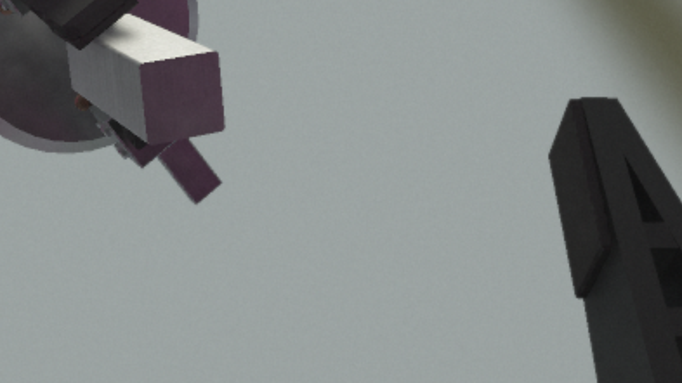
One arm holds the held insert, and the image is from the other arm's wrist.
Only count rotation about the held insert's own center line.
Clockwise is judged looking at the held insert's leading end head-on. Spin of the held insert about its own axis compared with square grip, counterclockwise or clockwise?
Clockwise
